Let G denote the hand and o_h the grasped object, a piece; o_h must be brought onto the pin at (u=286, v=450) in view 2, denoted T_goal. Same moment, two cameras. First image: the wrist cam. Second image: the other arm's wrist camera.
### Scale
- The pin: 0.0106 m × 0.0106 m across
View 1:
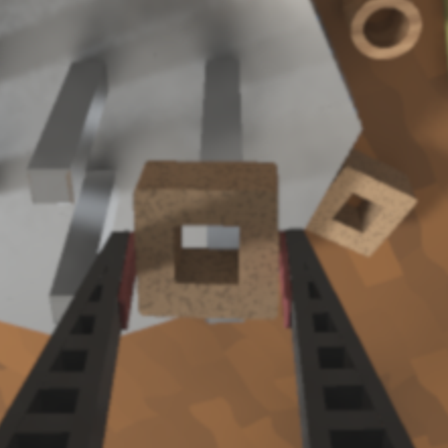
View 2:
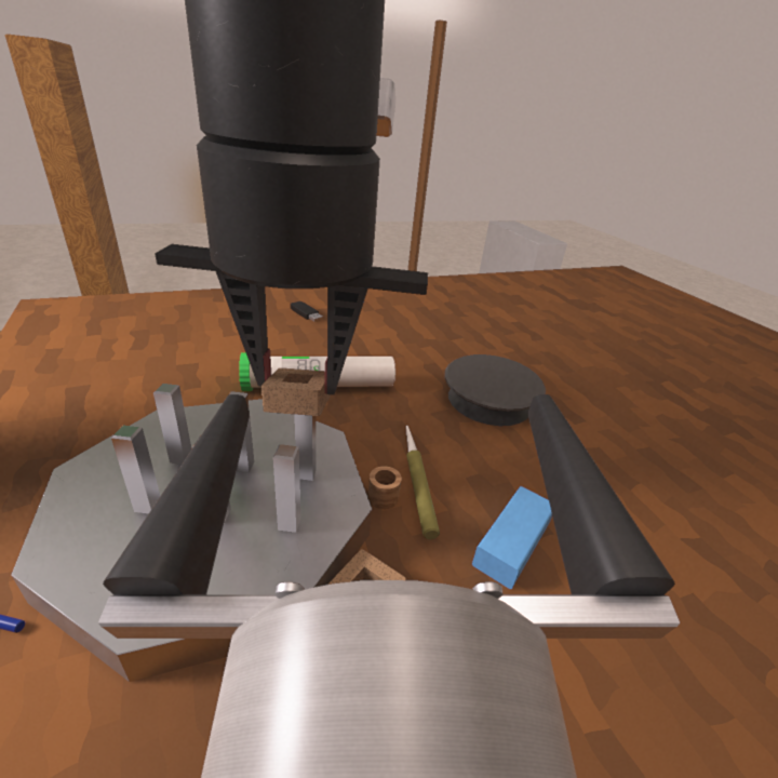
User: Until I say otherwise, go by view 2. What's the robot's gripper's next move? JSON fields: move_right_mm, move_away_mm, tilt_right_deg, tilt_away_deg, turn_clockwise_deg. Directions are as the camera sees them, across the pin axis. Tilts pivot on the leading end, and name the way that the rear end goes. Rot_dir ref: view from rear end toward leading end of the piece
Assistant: {"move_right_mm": -7.4, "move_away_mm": -34.8, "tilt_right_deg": -1, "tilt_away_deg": -12, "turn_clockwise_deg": 0}
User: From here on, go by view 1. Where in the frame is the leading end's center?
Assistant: (211, 221)
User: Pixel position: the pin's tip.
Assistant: (224, 311)
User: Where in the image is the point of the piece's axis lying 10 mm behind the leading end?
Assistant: (208, 243)
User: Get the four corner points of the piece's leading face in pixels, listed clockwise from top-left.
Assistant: (143, 159), (277, 161), (277, 280), (149, 277)
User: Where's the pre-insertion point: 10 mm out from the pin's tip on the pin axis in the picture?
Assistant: (224, 342)
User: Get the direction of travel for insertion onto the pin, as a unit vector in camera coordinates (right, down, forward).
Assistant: [0.00, -0.44, 0.90]
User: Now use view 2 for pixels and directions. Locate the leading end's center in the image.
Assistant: (298, 403)
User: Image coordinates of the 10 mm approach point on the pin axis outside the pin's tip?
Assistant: (285, 435)
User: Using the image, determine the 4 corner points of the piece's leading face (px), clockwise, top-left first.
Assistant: (279, 391), (331, 395), (320, 416), (262, 412)
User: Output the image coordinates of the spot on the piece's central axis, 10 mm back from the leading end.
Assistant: (298, 386)
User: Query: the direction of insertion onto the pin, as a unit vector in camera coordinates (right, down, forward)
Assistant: [-0.09, 0.84, 0.54]
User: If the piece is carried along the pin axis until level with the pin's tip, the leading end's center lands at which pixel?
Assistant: (298, 410)
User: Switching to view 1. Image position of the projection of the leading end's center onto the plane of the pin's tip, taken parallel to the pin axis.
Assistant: (212, 207)
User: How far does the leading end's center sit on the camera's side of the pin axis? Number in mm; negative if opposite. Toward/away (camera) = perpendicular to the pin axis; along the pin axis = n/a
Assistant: +35
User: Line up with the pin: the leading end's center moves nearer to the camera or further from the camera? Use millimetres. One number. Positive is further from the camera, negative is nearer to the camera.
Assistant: +35
